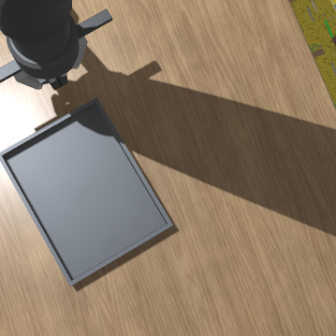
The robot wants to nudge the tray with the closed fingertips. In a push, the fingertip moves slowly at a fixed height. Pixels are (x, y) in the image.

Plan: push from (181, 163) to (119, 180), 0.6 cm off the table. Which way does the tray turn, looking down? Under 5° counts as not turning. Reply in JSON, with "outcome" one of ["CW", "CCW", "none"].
{"outcome": "none"}
